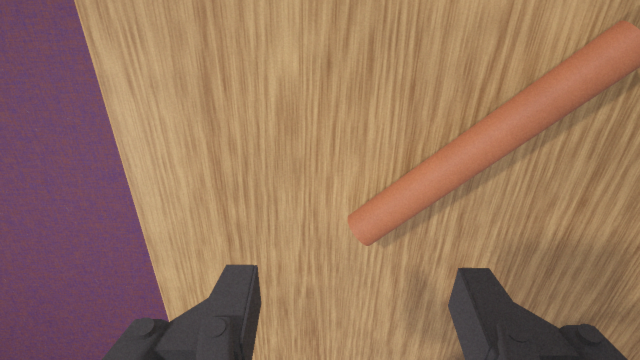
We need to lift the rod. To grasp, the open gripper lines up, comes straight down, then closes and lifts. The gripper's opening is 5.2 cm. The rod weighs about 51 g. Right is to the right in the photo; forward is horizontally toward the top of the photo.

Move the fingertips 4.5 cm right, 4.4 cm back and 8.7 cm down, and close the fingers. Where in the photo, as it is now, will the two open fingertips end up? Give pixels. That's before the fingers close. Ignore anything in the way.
[376, 213] and [478, 215]

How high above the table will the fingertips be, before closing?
2.9 cm

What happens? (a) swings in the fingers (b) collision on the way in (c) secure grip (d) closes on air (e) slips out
d
